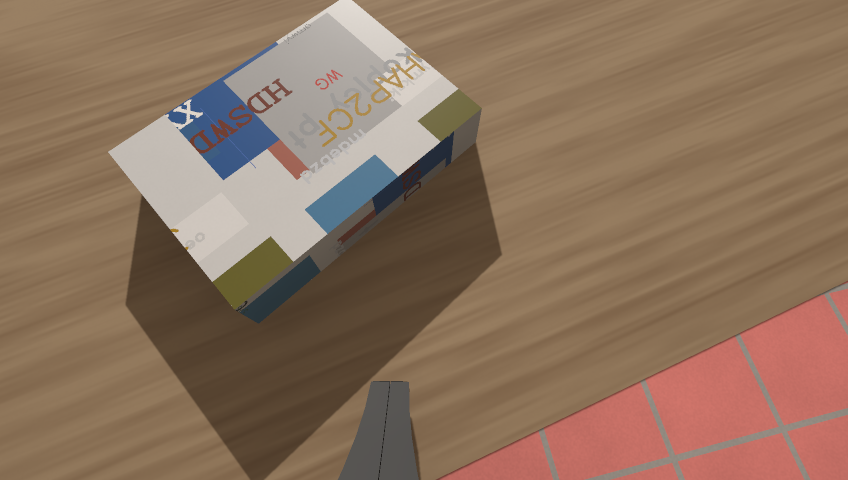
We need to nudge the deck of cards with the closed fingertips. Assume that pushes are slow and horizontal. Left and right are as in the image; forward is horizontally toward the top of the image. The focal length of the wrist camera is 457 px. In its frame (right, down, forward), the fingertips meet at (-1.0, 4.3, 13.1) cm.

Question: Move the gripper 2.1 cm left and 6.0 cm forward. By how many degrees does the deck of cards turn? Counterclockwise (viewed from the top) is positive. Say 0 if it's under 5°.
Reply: 0
